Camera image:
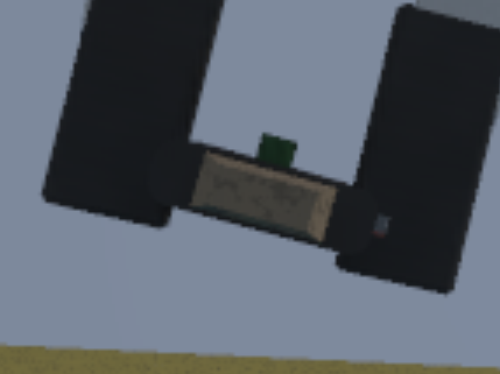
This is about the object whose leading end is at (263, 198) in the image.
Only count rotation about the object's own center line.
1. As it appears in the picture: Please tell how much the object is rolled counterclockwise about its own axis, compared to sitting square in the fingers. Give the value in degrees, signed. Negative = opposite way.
-2

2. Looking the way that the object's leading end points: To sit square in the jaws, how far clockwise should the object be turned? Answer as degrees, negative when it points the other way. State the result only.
2
